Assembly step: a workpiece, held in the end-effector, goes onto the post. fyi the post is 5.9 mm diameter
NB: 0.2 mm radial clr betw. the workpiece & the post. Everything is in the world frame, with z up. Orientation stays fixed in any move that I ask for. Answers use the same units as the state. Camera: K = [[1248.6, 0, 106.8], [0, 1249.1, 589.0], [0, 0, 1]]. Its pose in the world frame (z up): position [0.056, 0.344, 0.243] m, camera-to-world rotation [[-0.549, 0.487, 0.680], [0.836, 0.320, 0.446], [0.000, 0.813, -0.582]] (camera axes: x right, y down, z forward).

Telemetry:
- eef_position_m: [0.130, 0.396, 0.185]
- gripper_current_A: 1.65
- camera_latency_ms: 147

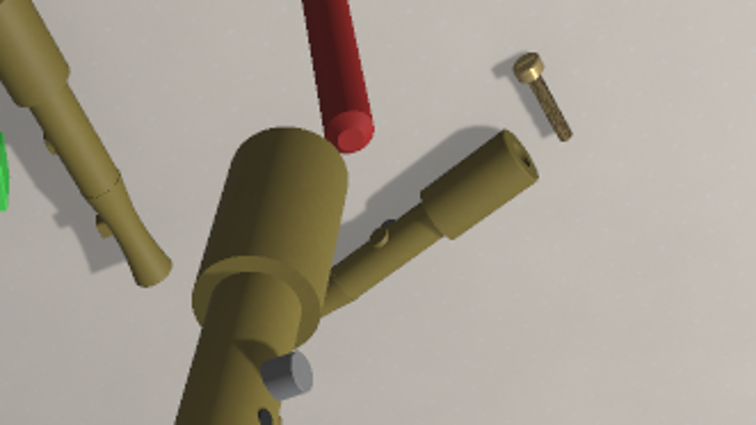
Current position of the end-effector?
[0.130, 0.396, 0.185]
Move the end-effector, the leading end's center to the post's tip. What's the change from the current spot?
[-0.002, 0.009, -0.011]
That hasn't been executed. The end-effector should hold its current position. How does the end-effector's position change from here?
[0.000, 0.000, 0.000]
